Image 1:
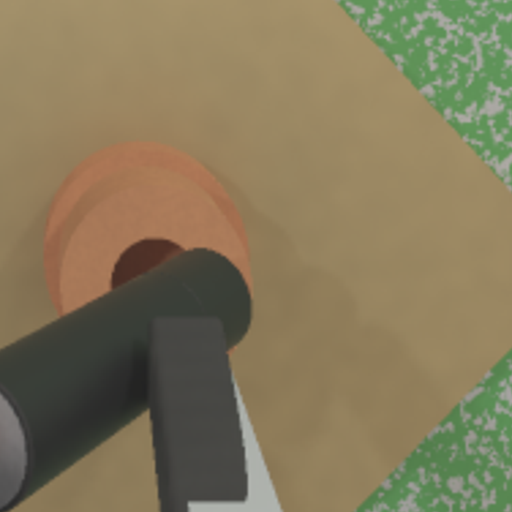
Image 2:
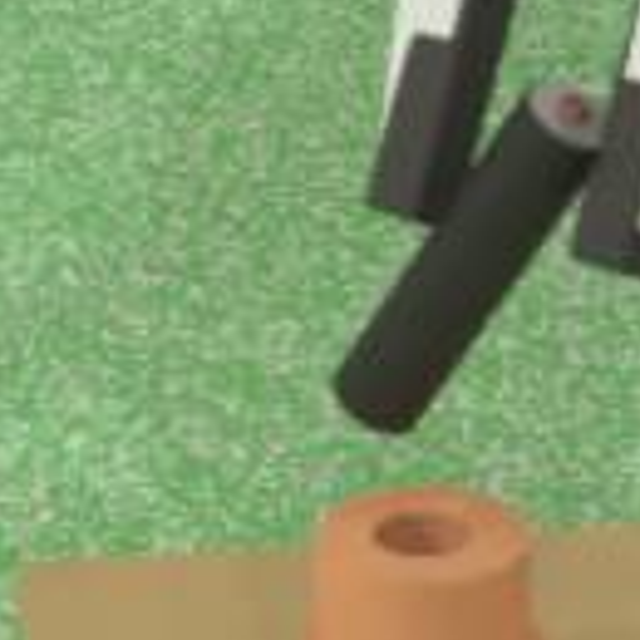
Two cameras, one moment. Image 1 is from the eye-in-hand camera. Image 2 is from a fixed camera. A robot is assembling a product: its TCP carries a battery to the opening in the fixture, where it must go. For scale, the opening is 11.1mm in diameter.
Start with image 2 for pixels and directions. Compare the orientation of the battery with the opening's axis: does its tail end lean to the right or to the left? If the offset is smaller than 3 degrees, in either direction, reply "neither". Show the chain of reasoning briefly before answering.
Tip at (374, 400)
30 mm back along its center line: (506, 209)
If it were straight, that would be at (371, 138)
The difference has a component of 133.4 px to the right
At about 9.73 px/mm, that's 133.4 / 9.73 = 13.7 mm
Its tail end leans asin(13.7 / 30) = 27° that way, so its tip points to the left
Answer: right
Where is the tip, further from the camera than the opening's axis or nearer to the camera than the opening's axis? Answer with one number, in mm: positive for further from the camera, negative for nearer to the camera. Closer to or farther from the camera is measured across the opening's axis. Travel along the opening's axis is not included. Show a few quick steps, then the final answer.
Image 2: tip at (374, 400), opening at (422, 533)
Image 1: tip at (208, 298), opening at (156, 286)
Let g be the gap along the axis, d the offset away from image 2's camera, and s the offset to the right in image 2
s ≈ -5.1 mm
In image 2 it looks 14.2 mm out along the axis: 0.89 g + 0.46 d = 14.2
In image 1 it looks 2.9 mm out along the axis: 0.25 g + 0.93 d + 0.26 s = 2.9
Solving: g = 15.8 mm, d = 0.3 mm
Answer: 0.3
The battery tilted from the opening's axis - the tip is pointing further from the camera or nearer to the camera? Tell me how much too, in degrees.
further, 18 degrees
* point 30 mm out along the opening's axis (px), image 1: (183, 366)
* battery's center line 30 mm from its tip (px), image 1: (66, 387)
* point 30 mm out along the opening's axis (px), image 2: (421, 279)
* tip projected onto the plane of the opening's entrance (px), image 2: (375, 532)
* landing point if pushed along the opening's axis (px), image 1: (191, 263)
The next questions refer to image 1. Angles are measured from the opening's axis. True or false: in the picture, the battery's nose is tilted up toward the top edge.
True
